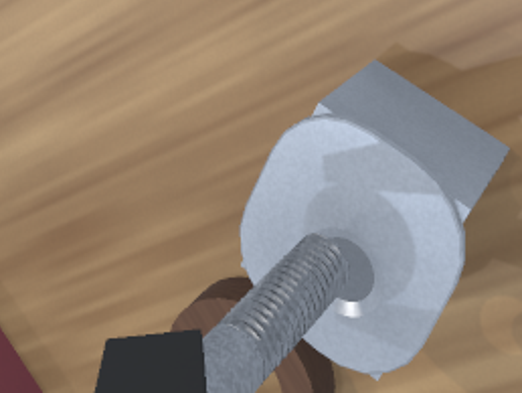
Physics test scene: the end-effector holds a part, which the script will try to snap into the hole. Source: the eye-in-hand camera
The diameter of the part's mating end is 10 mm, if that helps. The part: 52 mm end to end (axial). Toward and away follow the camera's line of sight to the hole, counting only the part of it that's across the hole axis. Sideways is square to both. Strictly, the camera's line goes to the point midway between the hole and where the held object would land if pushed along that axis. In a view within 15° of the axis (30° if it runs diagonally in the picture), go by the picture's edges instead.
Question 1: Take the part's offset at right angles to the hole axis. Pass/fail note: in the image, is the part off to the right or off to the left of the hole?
Off to the left
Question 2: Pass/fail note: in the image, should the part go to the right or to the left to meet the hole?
To the right
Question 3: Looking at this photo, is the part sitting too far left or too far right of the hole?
It's sitting too far left.
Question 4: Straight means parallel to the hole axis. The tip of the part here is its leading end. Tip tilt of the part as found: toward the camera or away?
As found, the tip is tilted 9° toward the camera.
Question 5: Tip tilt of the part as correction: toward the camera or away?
As correction, the tip should be tilted 9° away from the camera.
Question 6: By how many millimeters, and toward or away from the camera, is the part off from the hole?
4 mm toward the camera.
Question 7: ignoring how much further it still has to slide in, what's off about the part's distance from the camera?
it's too close
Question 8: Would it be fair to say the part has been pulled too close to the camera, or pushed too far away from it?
pulled
